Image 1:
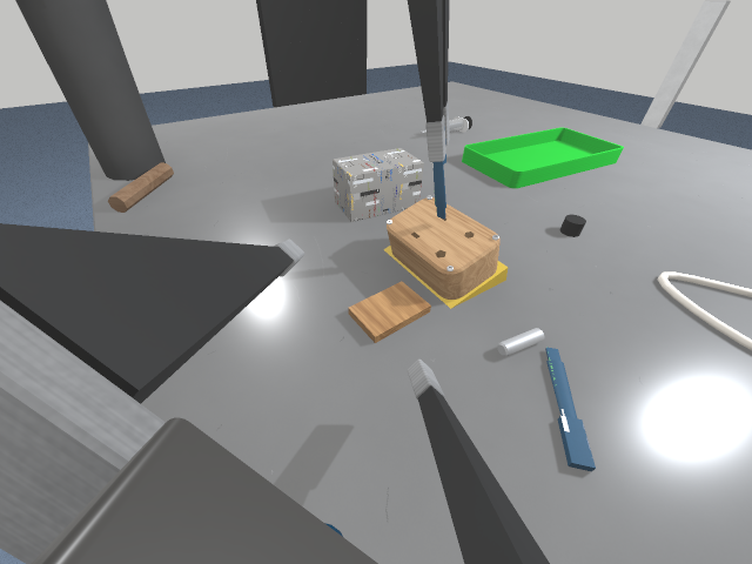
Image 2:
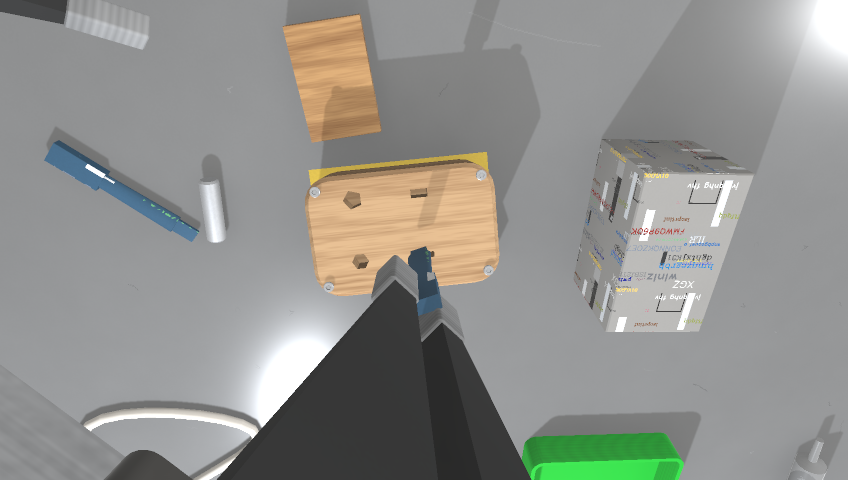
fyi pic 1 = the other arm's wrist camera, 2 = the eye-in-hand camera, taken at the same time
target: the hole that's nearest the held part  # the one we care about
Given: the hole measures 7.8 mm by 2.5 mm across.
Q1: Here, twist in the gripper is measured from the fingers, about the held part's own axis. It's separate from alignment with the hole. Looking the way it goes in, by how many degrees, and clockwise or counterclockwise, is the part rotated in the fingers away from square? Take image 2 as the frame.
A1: It's rotated 28° clockwise away from square.
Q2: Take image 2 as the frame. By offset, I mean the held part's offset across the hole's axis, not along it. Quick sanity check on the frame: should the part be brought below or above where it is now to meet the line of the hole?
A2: Below
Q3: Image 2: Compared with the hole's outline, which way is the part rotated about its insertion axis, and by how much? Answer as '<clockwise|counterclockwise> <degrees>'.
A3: counterclockwise 13
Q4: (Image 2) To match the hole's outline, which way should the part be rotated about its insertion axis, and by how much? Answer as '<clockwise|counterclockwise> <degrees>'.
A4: clockwise 13
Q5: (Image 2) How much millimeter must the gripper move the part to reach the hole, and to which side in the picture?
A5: 3 mm to the right
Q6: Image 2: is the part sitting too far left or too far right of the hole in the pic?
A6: too far left
